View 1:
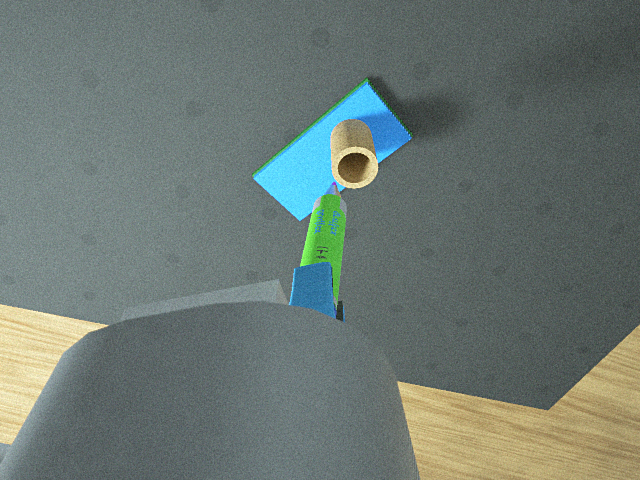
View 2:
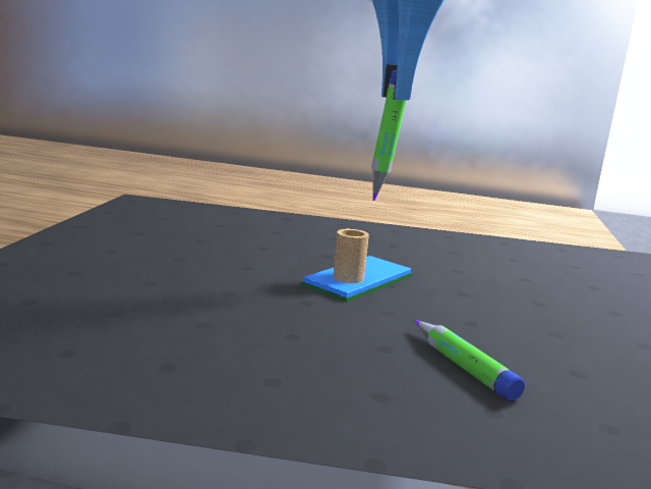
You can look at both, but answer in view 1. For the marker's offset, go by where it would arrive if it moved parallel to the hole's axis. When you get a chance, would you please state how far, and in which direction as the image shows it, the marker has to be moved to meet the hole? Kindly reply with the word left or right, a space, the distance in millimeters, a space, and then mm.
right 11 mm

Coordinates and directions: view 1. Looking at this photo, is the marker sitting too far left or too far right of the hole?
It's sitting too far left.

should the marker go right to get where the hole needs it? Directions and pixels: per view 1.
yes

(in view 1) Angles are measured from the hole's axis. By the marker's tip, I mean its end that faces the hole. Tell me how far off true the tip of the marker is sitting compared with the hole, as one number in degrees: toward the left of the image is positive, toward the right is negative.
-5.6°

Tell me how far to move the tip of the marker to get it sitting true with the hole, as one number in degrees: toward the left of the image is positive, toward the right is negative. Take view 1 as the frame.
5.6°

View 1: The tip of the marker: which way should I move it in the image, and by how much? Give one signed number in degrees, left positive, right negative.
5.6°

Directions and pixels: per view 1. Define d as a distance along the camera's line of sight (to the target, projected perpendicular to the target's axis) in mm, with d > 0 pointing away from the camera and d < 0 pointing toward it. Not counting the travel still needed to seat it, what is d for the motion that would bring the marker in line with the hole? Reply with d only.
8

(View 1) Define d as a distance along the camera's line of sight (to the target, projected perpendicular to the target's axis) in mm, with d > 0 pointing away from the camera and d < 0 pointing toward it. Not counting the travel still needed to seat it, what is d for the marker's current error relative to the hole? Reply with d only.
-8

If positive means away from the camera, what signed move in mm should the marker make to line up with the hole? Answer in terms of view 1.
+8 mm

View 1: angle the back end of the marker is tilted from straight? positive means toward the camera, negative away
+2.6°
